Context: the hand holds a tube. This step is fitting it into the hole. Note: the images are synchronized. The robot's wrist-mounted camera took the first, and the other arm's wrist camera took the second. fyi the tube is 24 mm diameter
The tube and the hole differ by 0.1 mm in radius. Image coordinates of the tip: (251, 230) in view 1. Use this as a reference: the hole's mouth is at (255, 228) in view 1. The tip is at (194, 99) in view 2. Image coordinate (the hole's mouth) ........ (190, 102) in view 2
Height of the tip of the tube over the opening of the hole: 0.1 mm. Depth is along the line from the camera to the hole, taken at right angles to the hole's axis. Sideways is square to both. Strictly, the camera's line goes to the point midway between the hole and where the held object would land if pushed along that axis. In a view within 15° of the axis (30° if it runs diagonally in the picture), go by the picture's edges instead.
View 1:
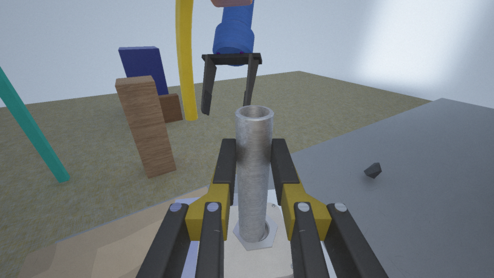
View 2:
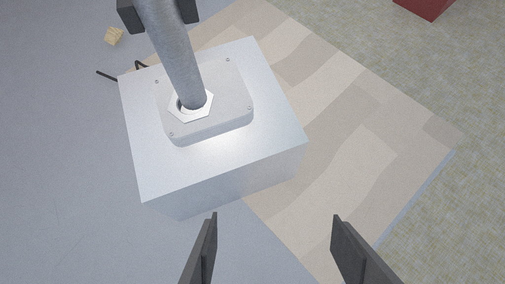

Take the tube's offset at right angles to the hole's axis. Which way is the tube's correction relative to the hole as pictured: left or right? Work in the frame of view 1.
Right
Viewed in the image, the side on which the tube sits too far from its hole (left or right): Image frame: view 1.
Left
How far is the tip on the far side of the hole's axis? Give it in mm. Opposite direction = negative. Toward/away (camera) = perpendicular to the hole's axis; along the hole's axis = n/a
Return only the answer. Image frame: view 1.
-2.6
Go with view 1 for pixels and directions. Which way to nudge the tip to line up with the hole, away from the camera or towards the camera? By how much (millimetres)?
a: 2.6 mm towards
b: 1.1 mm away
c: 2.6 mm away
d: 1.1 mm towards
c
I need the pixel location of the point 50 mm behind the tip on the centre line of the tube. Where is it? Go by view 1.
(252, 191)
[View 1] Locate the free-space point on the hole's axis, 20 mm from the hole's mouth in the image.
(256, 214)
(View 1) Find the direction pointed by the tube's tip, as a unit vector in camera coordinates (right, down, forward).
[0.00, 0.86, 0.50]
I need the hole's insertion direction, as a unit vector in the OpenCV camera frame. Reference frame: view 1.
[0.00, 0.86, 0.50]
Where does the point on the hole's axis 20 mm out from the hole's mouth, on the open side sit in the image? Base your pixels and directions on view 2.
(184, 88)
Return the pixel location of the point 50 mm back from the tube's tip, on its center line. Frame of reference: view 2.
(178, 59)
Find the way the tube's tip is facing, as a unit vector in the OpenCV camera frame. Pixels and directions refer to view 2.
[0.03, 0.42, 0.91]
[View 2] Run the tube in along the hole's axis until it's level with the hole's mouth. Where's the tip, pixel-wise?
(194, 99)
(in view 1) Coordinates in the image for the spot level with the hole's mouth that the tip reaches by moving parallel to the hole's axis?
(251, 230)
